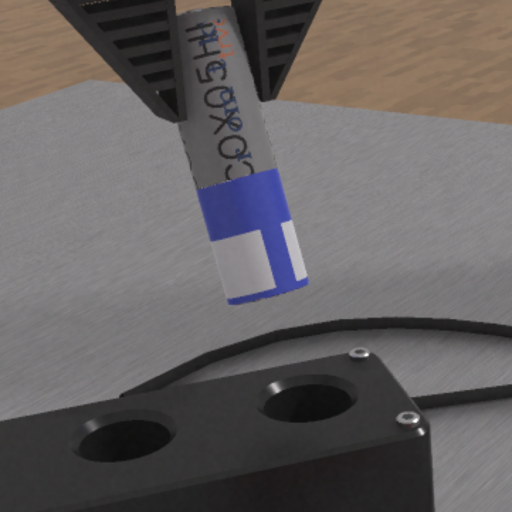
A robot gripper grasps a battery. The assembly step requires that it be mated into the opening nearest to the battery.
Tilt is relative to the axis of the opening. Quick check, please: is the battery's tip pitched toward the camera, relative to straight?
Yes

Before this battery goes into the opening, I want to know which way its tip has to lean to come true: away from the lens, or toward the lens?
Away from the lens

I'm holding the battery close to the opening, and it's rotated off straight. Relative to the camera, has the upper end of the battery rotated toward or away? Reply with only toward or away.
away

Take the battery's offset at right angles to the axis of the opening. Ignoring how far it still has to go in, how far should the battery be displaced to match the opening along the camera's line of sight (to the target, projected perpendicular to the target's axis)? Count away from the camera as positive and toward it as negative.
-7.8 mm

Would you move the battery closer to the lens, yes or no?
Yes

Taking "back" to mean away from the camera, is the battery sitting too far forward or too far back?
too far back

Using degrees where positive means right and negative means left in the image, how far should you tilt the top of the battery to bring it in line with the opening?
9°

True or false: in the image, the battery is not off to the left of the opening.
False
